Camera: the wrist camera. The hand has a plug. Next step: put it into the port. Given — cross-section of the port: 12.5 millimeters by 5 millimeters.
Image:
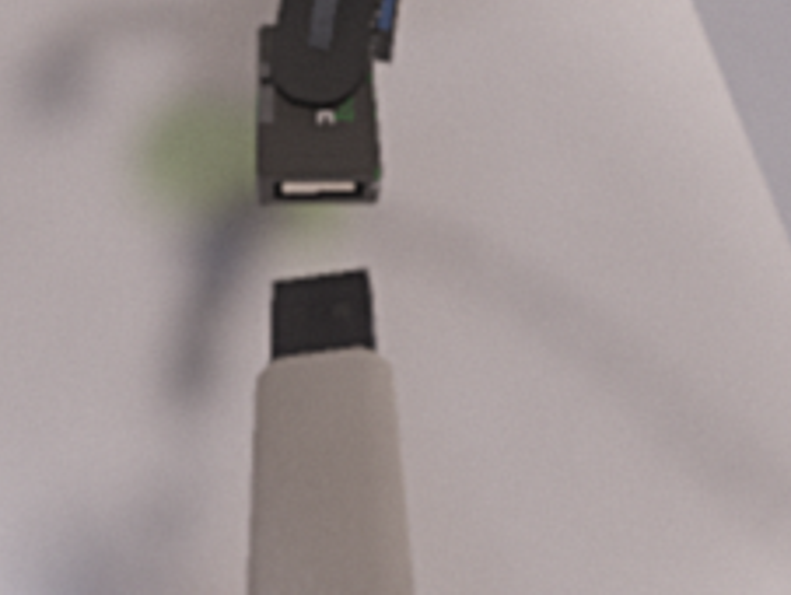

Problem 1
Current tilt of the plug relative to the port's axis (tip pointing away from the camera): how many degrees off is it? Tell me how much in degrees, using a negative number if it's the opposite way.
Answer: 21
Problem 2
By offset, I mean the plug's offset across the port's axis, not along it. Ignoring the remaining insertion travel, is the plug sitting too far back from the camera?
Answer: No.
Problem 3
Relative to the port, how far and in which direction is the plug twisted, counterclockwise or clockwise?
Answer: It's twisted 11° counterclockwise.
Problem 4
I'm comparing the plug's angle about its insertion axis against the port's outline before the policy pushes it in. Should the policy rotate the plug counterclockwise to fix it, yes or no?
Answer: No.
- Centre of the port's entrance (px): [318, 190]
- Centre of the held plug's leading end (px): [322, 285]
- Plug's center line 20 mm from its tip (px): [326, 452]
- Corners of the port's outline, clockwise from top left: [272, 182], [365, 181], [363, 197], [273, 199]
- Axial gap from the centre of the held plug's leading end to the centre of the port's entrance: 14.3 mm
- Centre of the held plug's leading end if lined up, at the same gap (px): [322, 303]
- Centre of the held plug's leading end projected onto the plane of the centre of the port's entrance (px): [318, 170]
